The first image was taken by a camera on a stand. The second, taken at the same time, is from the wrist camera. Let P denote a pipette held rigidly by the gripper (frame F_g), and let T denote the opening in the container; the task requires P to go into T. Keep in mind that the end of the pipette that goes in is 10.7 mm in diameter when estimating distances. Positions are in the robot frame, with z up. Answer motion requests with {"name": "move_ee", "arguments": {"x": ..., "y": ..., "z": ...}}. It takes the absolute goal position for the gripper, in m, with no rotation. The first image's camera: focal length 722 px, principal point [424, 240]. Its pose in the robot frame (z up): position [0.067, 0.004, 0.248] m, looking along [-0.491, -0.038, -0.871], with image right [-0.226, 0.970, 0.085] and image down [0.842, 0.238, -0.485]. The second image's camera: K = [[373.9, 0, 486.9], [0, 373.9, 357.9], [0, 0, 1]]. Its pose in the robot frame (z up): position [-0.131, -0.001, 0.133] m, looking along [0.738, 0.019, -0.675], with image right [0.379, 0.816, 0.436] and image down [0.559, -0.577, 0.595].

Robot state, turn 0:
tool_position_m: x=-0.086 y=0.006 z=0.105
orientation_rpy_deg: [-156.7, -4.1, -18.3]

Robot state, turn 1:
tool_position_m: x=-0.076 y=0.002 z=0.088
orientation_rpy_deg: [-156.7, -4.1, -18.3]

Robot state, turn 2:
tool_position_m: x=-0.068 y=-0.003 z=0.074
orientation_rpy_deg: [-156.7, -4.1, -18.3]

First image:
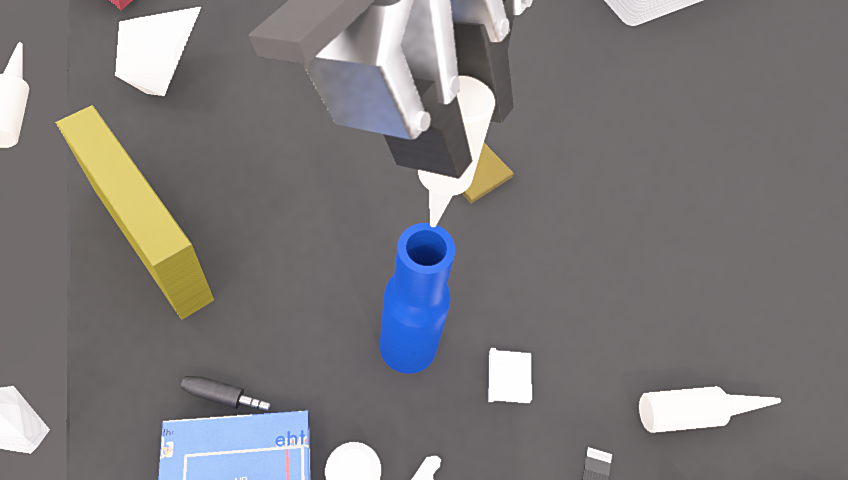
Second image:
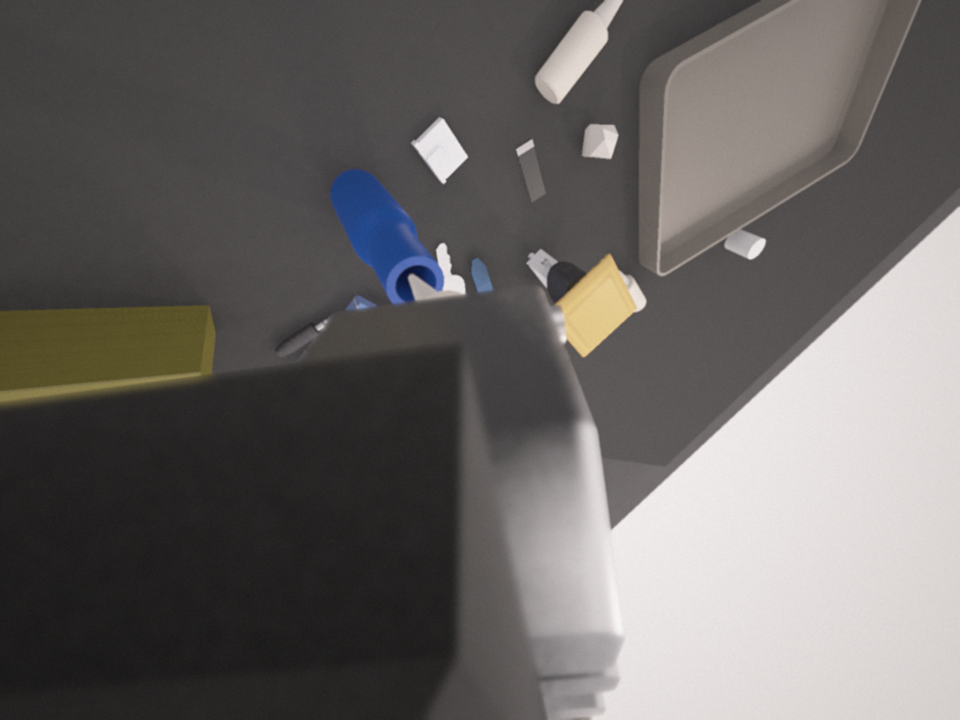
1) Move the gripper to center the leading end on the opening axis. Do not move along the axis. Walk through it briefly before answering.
Now at x=-0.068 y=-0.003 z=0.074
Move by x=0.007 y=0.000 z=0.000
x: -0.068 + 0.007 = -0.061
y: -0.003 + 0.000 = -0.003
z: 0.074 + 0.000 = 0.074
So: {"name": "move_ee", "arguments": {"x": -0.061, "y": -0.003, "z": 0.074}}
